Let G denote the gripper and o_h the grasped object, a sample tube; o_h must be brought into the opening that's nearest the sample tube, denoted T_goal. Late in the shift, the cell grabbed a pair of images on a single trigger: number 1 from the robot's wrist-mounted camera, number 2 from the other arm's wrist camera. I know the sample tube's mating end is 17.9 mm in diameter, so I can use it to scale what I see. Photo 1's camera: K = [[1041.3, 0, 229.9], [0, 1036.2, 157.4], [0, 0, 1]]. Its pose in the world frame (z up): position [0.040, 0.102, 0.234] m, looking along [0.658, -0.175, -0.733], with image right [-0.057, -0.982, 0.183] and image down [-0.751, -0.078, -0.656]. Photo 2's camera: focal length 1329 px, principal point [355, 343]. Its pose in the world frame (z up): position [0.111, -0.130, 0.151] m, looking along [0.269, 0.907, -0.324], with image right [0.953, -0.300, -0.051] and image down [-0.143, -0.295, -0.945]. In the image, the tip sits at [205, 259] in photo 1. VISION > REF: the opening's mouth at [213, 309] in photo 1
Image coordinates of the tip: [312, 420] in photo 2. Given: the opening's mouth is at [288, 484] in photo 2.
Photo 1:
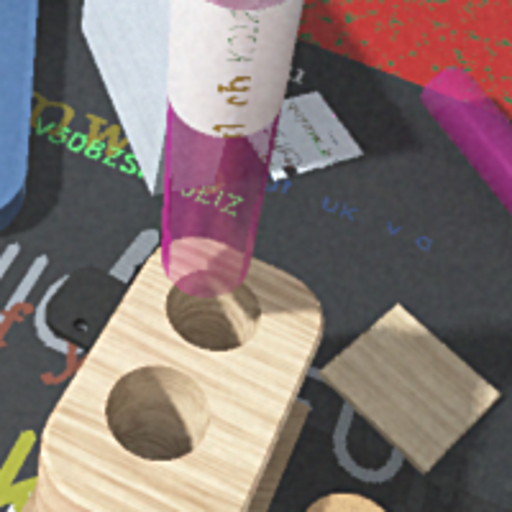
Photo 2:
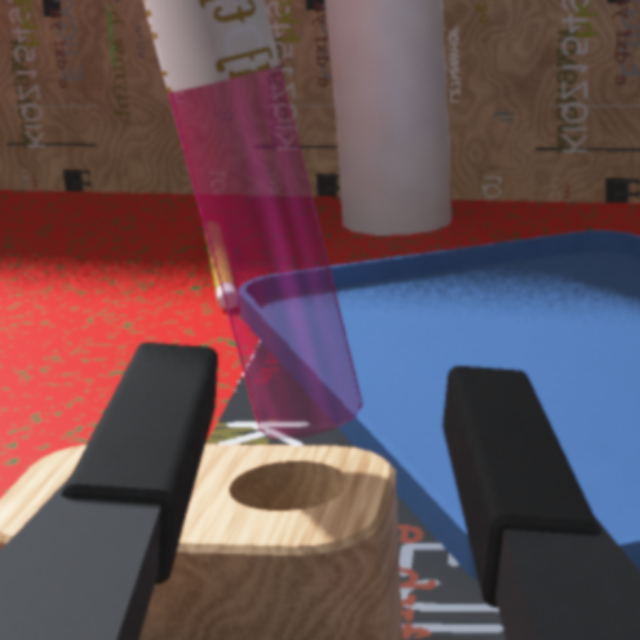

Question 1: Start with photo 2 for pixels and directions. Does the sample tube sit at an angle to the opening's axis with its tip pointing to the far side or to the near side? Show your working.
If it were straight, the sample tube would be seen about 68° from end-on
It's seen about 73° from end-on
Its top leans 73 - 68 = 5° to the far side, so its tip points to the near side
So: Near side

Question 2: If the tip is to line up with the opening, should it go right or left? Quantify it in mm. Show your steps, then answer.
Tip at [312, 420], opening at [288, 484]
Gap along the axis ≈ 9.5 mm
Pushed straight in, it lands at [315, 472]
Its miss has a component of 28.0 px right
Scale that way ≈ 6.0 px/mm
Offset = 28.0 / 6.0 = 4.7 mm
So: 4.7 mm left

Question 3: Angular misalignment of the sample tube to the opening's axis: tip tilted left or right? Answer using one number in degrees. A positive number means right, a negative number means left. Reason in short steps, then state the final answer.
Tip at [312, 420]
50 mm back along its center line: [236, 125]
If it were straight, that would be at [292, 119]
The difference has a component of 56.5 px left
At about 6.45 px/mm, that's 56.5 / 6.45 = 8.8 mm
Its top leans asin(8.8 / 50) = 10° that way, so its tip points right
So: +10

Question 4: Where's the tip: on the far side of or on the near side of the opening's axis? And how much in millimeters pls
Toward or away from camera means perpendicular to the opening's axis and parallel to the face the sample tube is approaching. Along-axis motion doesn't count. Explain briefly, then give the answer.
Photo 2: tip at [312, 420], opening at [288, 484]
Photo 1: tip at [205, 259], opening at [213, 309]
Let g be the gap along the axis, d the offset away from photo 2's camera, and s the offset to the right in photo 2
s ≈ 4.7 mm
In photo 2 it looks 10.3 mm out along the axis: 0.91 g + 0.42 d = 10.3
In photo 1 it looks -4.4 mm across the axis (right is positive): -1.0 d - 0.06 s = -4.4
Solving: g = 9.4 mm, d = 4.1 mm
So: 4.1 mm to the far side
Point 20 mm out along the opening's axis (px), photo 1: [231, 251]
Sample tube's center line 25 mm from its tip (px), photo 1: [213, 196]
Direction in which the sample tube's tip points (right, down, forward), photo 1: [-0.07, 0.54, 0.84]
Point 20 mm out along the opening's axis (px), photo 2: [279, 371]
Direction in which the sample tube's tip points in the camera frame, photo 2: [0.23, 0.94, 0.25]
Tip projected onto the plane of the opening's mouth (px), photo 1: [198, 285]
